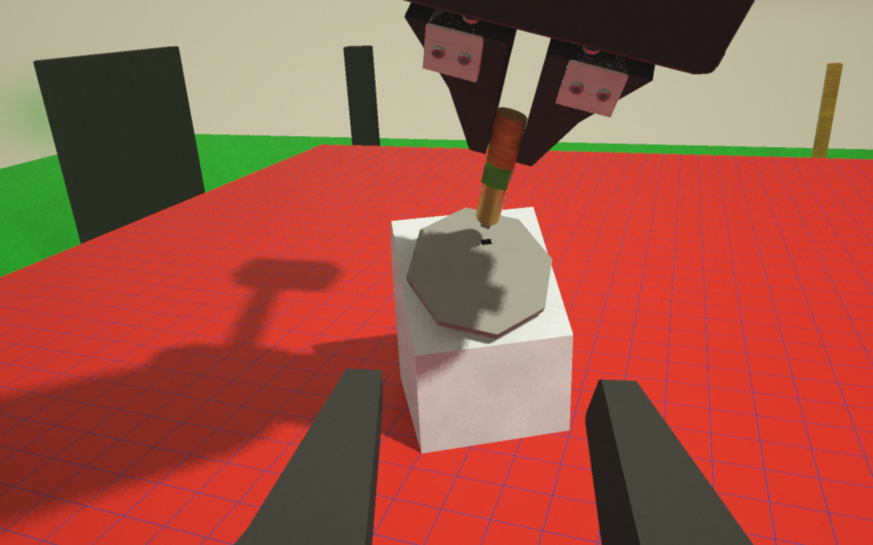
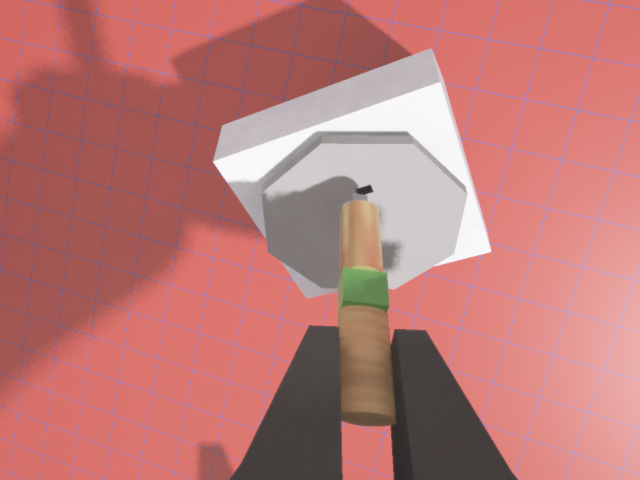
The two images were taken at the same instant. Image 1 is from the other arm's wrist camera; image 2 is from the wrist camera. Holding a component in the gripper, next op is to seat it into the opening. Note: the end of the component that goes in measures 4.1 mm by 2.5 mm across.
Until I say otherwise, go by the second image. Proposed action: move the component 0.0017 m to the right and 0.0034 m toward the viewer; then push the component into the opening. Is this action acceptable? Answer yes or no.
No. That move goes the wrong way. Turn the component 32° anticlockwise, as seen from its rear end. Shift the component 0.0017 m to the right and 0.0034 m away from the viewer. Then guide it straight in.

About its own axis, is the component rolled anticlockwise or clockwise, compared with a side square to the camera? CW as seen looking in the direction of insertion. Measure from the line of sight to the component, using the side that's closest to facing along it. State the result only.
Clockwise

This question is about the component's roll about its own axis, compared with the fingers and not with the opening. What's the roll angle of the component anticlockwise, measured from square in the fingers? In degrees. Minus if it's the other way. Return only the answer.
-6
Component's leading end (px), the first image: [485, 226]
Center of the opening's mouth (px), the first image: [486, 241]
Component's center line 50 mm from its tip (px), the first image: [504, 146]
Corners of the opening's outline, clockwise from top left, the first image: [480, 239], [490, 238], [492, 244], [482, 245]
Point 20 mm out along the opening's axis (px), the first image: [493, 215]
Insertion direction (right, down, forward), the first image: [-0.08, 0.52, 0.85]
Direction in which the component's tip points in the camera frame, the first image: [-0.08, 0.53, 0.84]
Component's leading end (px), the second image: [359, 197]
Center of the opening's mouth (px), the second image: [364, 190]
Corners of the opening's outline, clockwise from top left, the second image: [355, 189], [370, 184], [373, 191], [358, 196]
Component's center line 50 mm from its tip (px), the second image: [364, 348]
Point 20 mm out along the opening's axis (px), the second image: [367, 239]
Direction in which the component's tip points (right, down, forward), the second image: [0.03, -0.69, 0.72]
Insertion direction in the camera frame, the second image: [0.02, -0.70, 0.71]
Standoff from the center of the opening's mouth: 0.0069 m
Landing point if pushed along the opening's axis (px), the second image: [358, 181]
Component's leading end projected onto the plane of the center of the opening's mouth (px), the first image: [483, 235]

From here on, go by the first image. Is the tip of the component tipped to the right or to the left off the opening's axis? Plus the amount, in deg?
0°
